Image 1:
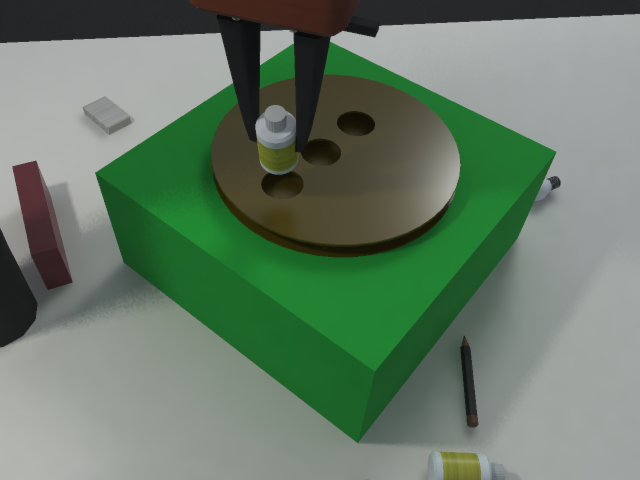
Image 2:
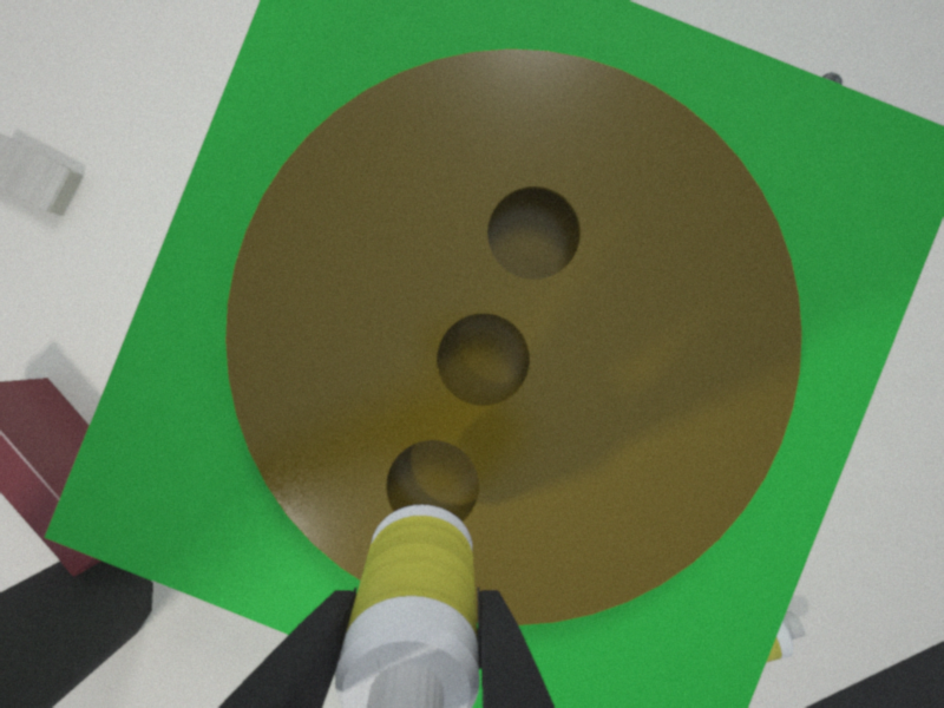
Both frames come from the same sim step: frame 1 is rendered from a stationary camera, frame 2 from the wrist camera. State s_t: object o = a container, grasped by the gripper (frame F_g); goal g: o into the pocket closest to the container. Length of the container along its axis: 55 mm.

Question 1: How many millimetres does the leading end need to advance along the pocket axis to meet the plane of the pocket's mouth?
32 mm
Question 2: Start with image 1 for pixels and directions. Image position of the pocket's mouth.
(282, 183)
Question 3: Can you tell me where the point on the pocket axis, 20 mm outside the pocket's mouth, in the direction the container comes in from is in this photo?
(282, 165)
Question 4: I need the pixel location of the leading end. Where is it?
(279, 159)
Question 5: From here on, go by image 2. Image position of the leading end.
(422, 545)
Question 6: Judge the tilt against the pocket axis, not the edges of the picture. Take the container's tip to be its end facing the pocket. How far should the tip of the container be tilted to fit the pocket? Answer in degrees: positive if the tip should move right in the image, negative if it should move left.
+5°
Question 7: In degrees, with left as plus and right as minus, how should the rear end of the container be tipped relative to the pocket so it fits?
+5°
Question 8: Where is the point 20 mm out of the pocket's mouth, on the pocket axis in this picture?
(427, 506)
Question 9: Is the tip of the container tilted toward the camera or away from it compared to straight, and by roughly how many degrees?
Toward the camera, 12°
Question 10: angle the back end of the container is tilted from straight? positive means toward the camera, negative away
-12°
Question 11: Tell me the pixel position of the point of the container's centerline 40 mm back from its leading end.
(408, 676)
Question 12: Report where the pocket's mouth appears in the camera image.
(432, 486)
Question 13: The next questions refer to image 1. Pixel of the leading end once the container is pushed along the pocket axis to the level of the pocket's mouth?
(279, 189)
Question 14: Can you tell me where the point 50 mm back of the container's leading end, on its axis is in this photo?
(275, 118)
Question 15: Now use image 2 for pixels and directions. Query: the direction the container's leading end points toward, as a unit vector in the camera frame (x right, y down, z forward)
[-0.03, -0.23, 0.97]
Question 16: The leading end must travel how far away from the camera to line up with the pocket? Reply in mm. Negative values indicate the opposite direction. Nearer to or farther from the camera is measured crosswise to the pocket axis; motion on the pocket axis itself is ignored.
-7
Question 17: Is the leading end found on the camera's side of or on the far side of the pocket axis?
Far side
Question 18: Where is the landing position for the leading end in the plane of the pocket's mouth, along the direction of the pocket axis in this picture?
(431, 505)
